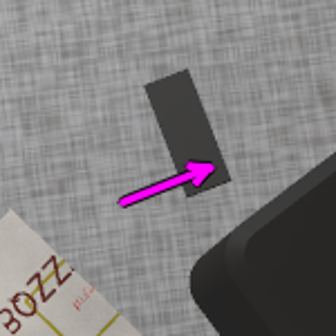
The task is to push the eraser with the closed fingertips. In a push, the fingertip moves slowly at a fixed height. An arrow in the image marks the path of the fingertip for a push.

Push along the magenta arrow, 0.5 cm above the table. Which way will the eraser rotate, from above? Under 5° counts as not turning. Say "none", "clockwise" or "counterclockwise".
counterclockwise
